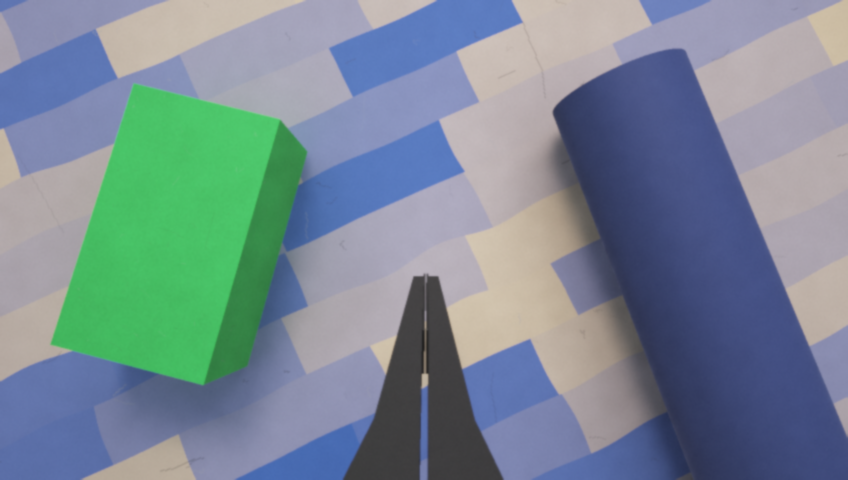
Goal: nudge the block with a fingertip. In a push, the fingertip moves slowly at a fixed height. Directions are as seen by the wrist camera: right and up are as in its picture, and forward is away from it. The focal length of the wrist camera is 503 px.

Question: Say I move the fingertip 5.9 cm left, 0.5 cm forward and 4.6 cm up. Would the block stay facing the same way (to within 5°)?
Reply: No.

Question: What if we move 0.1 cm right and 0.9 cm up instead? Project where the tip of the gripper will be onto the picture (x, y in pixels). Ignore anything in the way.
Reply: (429, 263)

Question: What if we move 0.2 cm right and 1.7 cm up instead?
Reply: (433, 234)

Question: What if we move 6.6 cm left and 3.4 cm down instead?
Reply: (201, 407)
